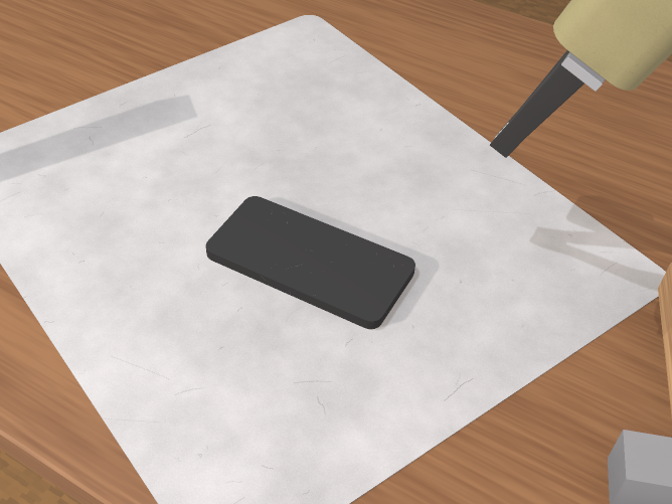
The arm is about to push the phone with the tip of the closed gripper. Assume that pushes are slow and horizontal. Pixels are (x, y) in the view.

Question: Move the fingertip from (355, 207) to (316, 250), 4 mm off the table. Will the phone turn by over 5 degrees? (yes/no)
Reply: no
